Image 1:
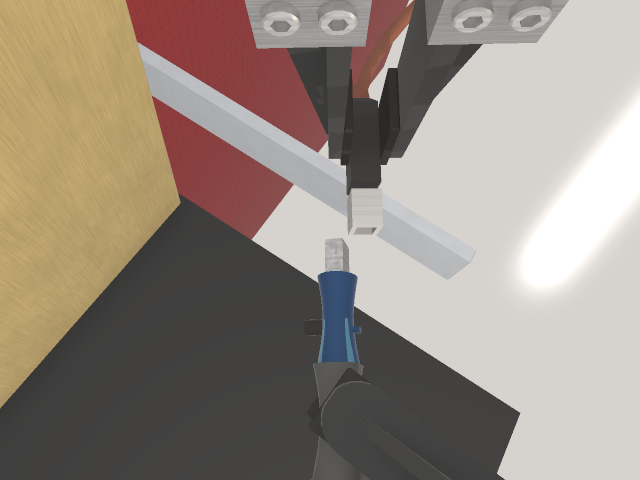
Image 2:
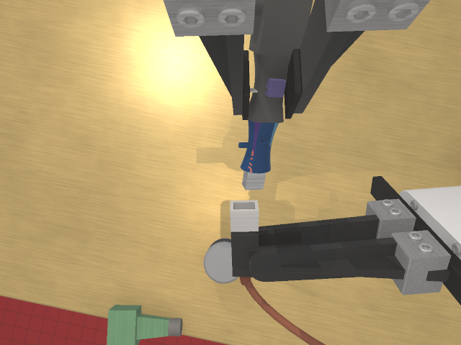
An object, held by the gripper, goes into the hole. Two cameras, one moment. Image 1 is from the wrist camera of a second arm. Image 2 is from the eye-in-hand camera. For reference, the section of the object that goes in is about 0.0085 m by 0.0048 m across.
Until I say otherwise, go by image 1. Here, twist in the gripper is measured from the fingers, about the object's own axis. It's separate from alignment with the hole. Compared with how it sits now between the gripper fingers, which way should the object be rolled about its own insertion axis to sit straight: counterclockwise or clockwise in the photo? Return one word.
clockwise

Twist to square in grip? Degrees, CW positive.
+17°

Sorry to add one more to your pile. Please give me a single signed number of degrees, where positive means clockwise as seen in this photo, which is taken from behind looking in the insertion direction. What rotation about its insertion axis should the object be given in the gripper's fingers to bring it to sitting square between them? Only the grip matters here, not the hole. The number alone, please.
17

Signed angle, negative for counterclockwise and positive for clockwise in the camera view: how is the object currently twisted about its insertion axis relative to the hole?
-17°

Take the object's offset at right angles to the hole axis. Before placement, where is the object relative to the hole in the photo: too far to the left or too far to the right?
It's too far to the left.

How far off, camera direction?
4.9 mm too close to the camera.

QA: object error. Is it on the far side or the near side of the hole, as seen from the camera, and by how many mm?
Near side, 4.9 mm

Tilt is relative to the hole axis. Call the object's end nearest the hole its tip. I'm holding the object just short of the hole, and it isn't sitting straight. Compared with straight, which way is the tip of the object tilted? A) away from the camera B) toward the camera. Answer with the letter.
A

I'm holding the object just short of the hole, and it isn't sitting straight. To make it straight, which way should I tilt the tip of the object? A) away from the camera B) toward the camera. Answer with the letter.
B
